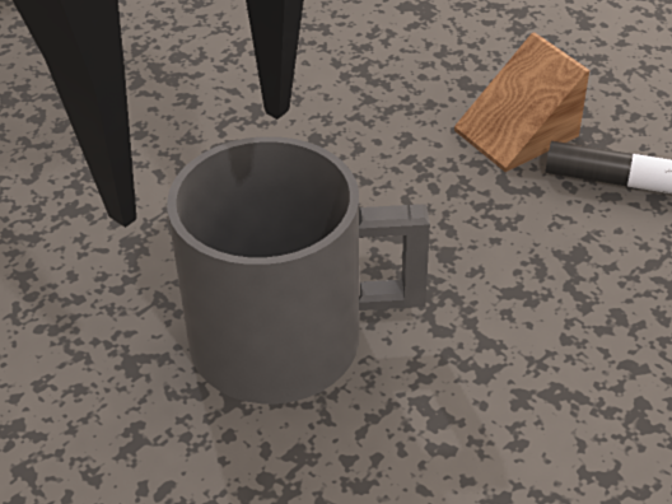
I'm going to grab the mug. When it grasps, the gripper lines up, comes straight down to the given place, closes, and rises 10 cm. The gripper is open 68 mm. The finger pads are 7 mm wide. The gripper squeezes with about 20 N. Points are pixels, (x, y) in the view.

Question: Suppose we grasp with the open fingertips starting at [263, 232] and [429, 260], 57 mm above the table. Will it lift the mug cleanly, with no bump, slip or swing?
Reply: Yes.
